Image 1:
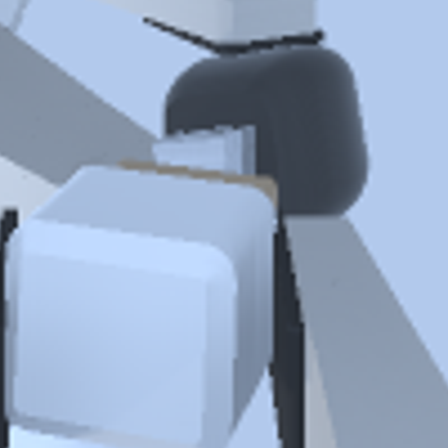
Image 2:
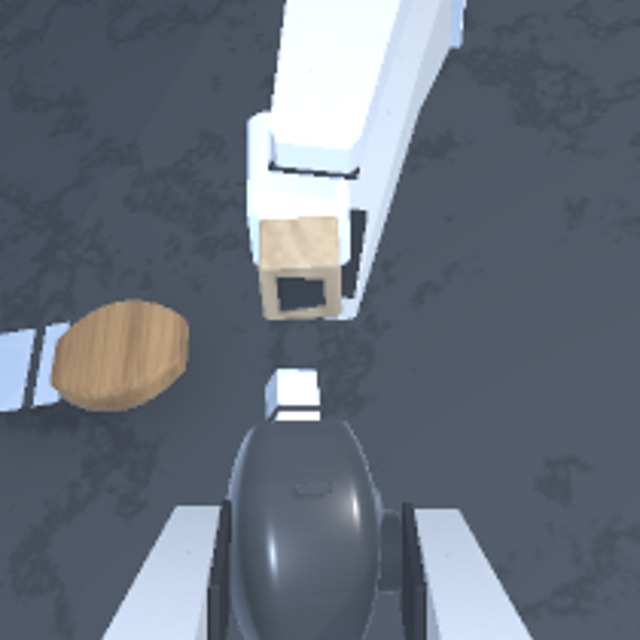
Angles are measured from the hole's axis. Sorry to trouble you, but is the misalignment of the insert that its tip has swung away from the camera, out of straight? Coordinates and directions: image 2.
No
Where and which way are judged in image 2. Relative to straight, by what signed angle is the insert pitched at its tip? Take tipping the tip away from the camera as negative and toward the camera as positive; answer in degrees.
+13°
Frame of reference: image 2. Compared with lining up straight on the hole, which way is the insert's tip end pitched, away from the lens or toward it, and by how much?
Toward the lens, 13°
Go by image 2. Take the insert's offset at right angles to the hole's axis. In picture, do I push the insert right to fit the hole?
Yes
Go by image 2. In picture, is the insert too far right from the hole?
No
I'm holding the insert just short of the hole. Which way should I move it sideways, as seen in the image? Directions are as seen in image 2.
Right.
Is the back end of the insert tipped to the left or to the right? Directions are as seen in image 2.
right
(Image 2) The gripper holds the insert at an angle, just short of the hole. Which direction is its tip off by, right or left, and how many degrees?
Left, 3 degrees
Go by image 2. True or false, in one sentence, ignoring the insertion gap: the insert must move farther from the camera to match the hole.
True, it must move farther from the camera.
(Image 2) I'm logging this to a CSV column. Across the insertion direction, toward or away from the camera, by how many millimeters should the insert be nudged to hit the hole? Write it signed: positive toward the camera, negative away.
-3.2
